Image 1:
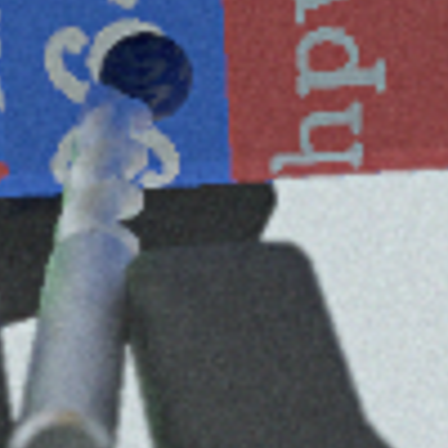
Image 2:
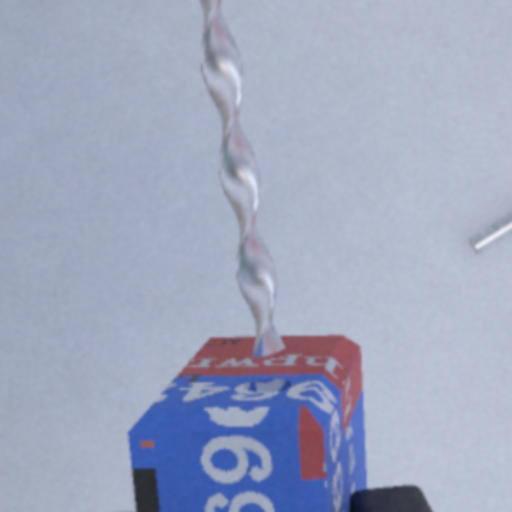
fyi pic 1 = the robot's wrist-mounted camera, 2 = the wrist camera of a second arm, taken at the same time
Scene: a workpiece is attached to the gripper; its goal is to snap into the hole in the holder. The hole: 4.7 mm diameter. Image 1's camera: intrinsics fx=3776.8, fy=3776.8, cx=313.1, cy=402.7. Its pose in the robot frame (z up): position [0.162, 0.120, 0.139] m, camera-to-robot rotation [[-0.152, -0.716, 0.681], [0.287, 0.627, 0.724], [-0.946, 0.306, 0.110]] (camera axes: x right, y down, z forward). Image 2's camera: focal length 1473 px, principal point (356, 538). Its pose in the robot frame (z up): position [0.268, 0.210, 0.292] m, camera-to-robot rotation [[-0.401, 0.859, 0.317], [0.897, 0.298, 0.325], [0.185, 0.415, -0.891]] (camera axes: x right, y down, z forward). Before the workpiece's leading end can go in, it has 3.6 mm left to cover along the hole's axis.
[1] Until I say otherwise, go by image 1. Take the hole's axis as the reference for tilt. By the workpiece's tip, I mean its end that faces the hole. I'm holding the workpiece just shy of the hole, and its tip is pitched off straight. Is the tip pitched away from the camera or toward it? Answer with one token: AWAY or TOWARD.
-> AWAY
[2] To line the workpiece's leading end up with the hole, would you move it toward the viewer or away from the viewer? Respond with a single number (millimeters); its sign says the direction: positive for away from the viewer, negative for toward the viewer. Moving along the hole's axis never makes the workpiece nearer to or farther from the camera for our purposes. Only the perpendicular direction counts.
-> -0.4
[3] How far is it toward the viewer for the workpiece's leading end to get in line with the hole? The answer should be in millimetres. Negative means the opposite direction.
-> 0.4
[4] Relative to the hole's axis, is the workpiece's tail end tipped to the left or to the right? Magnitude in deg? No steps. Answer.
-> left, 3 deg
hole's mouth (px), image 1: (145, 77)
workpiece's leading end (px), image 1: (117, 109)
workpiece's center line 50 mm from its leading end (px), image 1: (74, 382)
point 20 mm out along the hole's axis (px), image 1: (165, 196)
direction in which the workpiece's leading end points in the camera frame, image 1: [-0.02, -0.27, 0.96]
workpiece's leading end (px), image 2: (268, 351)
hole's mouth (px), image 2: (268, 385)
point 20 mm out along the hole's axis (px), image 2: (253, 166)
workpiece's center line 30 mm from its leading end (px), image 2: (211, 6)
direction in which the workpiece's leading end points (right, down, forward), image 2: [0.13, 0.91, 0.40]
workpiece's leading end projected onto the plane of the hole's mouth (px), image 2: (271, 390)
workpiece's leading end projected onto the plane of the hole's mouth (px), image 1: (114, 89)
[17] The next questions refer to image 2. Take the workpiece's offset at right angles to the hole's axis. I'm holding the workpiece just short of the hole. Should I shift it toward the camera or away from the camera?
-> I should shift it away from the camera.
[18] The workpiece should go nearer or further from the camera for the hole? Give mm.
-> Further, 1.6 mm.
